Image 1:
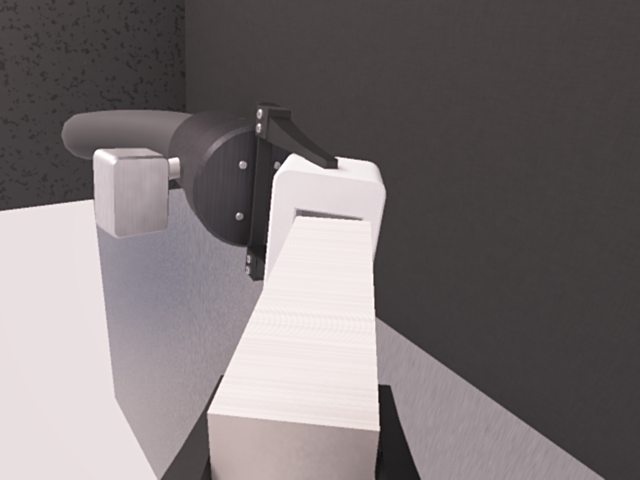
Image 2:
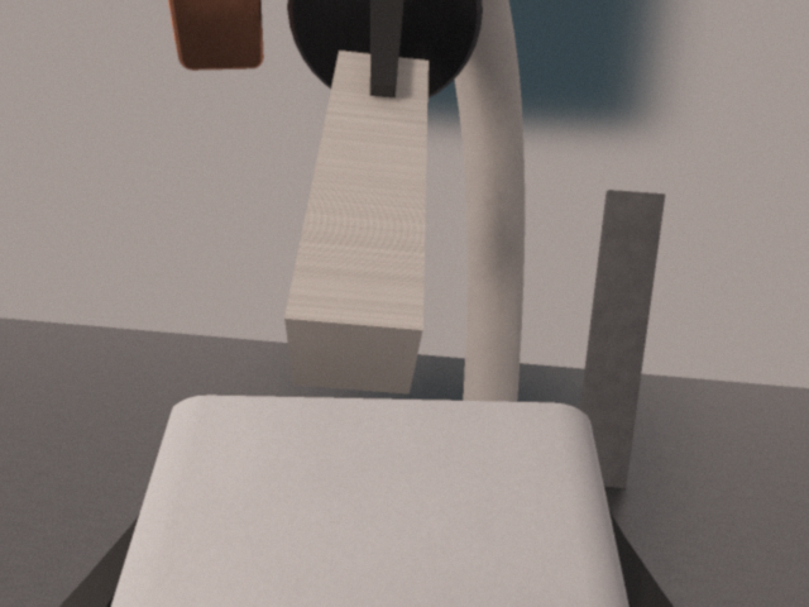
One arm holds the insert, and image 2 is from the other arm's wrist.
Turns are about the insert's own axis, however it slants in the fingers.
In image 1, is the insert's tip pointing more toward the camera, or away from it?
Away
